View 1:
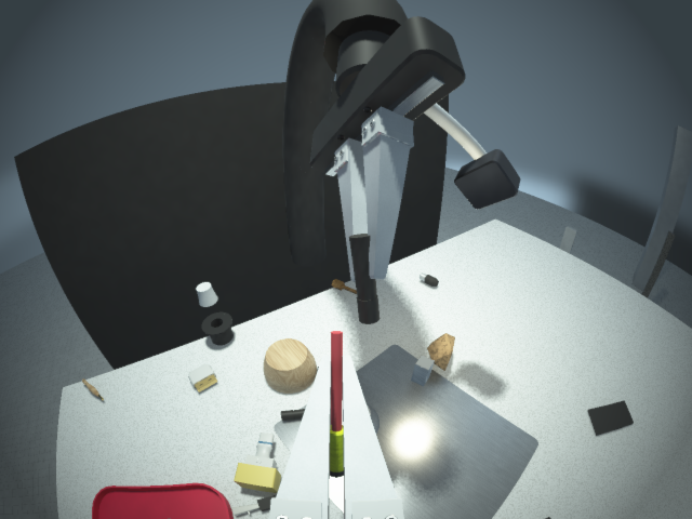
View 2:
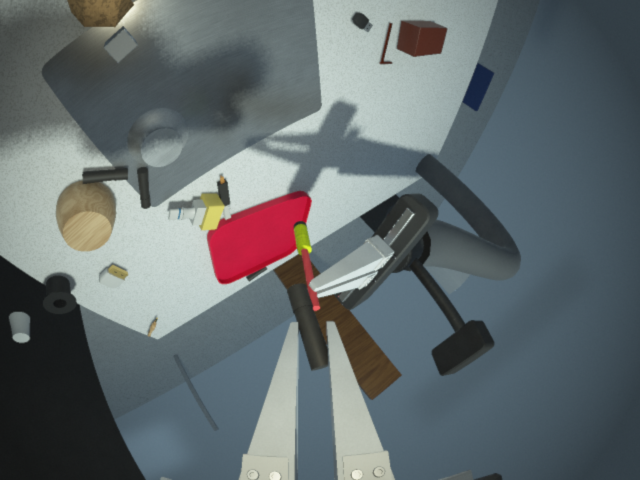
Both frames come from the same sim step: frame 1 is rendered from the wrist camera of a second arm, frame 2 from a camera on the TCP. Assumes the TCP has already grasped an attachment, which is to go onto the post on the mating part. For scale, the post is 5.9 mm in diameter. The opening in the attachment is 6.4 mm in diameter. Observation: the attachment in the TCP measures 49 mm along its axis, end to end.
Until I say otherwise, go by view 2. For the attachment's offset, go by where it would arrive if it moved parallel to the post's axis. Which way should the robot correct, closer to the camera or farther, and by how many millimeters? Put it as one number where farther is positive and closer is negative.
+27.4 mm
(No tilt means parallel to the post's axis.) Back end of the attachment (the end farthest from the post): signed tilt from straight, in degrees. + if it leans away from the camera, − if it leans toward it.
13.4°
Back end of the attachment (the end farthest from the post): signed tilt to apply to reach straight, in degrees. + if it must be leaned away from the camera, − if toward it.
-13.4°
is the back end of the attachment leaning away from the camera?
yes
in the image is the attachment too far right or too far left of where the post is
too far left
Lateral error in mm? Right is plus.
-9.7 mm
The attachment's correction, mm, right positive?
9.7 mm
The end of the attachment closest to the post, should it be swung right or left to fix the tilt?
It should be swung right.
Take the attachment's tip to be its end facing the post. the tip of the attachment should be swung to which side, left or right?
right
